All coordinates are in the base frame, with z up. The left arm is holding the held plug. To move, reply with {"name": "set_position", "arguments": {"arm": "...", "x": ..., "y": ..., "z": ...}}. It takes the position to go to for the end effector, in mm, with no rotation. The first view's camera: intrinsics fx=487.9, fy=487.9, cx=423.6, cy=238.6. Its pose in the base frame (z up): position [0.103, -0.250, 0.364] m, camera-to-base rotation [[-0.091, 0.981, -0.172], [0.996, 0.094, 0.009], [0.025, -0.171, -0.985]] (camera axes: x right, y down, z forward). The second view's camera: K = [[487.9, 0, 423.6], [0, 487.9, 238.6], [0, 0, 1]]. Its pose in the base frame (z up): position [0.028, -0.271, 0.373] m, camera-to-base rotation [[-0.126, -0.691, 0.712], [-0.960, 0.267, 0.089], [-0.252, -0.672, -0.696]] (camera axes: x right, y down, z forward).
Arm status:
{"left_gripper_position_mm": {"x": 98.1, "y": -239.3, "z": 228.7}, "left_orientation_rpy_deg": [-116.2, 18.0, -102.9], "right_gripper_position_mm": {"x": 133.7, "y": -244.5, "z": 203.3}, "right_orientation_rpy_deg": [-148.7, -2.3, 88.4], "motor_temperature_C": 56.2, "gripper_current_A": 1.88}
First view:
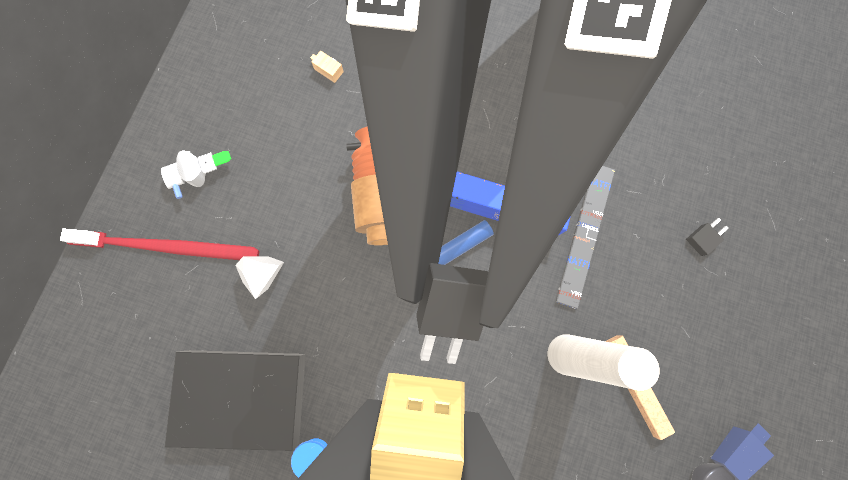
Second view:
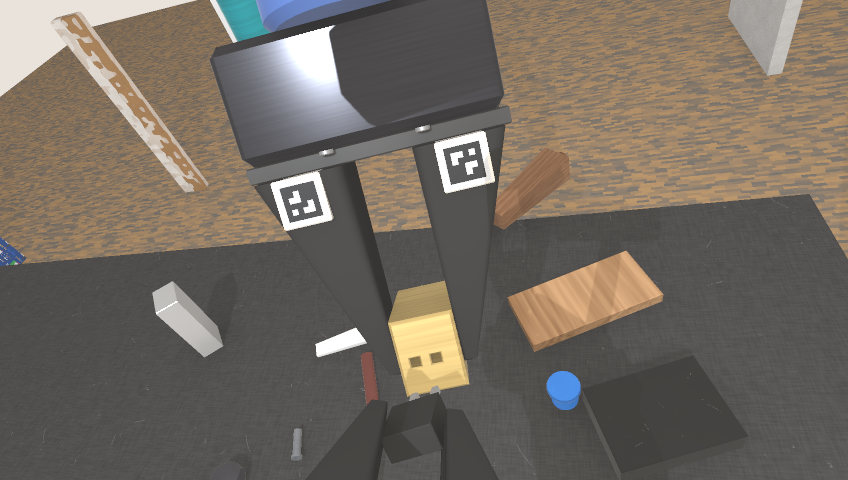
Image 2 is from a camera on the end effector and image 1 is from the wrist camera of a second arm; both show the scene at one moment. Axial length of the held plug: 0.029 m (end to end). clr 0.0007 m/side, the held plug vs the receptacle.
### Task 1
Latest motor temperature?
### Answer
56.2 C
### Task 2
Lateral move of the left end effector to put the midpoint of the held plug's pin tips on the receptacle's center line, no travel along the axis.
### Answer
{"name": "set_position", "arguments": {"arm": "left", "x": 101.7, "y": -240.7, "z": 234.0}}
